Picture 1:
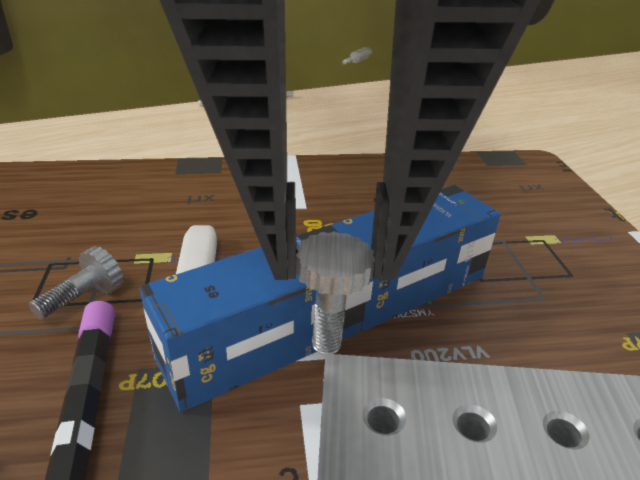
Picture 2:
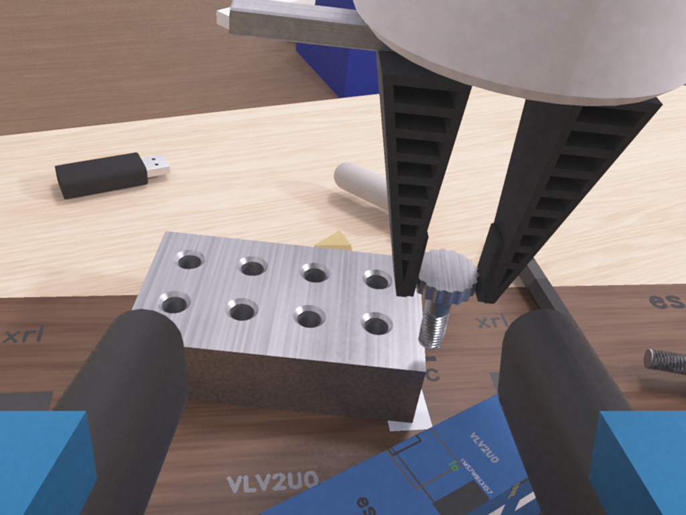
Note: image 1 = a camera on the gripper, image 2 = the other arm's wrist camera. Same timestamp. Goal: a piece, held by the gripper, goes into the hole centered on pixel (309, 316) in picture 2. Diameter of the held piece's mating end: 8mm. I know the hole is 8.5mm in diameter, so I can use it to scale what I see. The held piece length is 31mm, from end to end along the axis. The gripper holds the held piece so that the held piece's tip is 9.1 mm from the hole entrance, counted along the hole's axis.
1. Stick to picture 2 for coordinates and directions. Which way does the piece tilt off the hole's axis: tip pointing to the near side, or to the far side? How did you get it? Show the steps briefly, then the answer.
If it were straight, the piece would be seen about 46° from end-on
It's seen about 44° from end-on
Its top leans 46 - 44 = 2° to the near side, so its tip points to the far side
=> Far side

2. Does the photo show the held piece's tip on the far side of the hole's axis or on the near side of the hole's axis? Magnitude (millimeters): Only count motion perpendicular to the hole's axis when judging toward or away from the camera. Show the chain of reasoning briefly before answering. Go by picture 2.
Picture 2: tip at (429, 340), hole at (309, 316)
Picture 1: tip at (326, 344), hole at (474, 422)
Let g be the gap along the axis, d the offset away from picture 2's camera, and s the offset to the right in picture 2
s ≈ 40.9 mm
In picture 2 it looks -4.4 mm out along the axis: 0.72 g + 0.69 d - 0.08 s = -4.4
In picture 1 it looks 3.1 mm out along the axis: 0.63 g - 0.73 d - 0.26 s = 3.1
Solving: g = 9.0 mm, d = -11.0 mm
=> Near side, 11.0 mm

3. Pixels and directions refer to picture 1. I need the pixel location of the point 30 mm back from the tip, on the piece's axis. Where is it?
(335, 255)

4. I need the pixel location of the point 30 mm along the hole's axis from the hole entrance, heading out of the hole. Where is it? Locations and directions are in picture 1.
(503, 342)

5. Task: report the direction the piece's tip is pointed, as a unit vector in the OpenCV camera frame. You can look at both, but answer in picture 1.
[-0.07, 0.83, 0.56]

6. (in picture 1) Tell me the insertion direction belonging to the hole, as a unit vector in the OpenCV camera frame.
[-0.04, 0.81, 0.58]

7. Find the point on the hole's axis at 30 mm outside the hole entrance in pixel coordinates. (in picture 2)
(315, 248)

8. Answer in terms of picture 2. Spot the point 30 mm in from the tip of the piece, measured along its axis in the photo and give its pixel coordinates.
(446, 271)

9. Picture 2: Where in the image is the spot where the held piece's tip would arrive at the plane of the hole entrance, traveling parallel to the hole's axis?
(425, 360)

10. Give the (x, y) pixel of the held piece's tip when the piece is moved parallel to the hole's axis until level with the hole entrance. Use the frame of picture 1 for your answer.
(324, 366)

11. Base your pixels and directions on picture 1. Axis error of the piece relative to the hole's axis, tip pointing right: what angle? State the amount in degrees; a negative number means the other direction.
-1
